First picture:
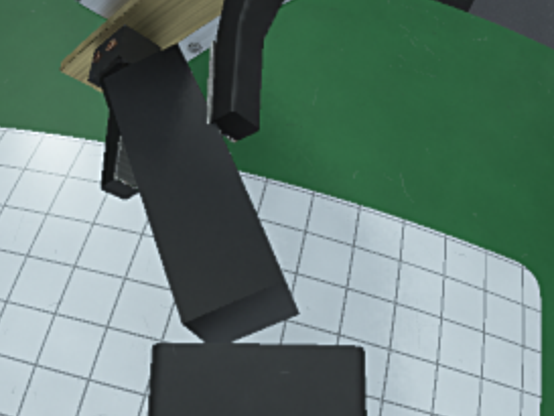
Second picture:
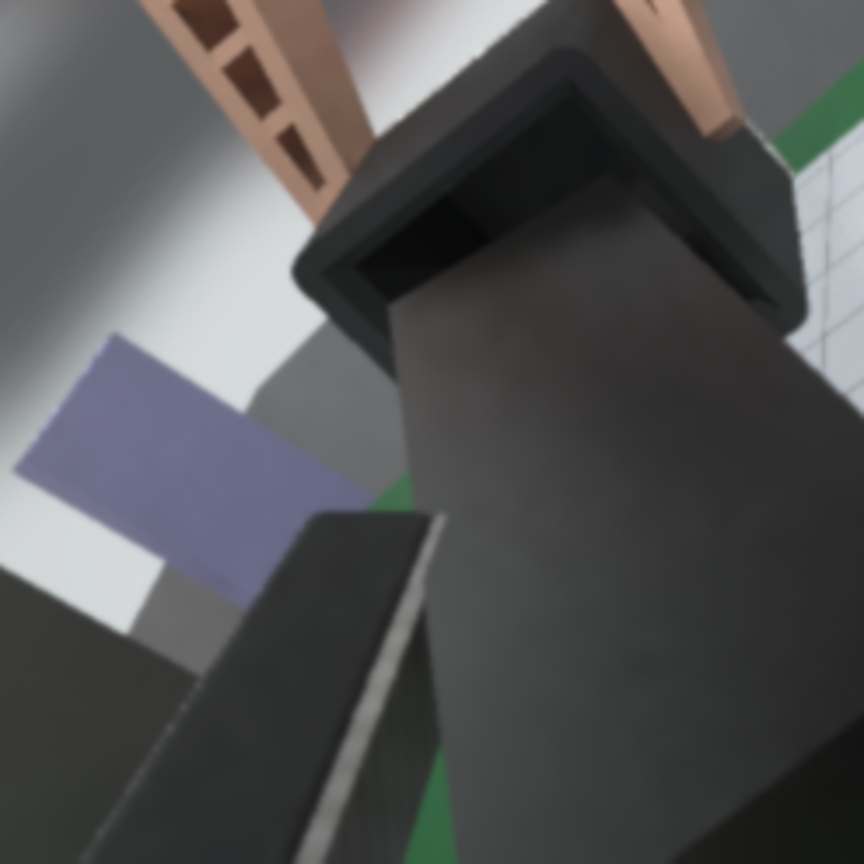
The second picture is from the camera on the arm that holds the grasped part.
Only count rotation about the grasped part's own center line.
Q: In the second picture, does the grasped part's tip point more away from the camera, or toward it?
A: away
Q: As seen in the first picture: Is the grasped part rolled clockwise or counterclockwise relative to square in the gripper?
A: clockwise
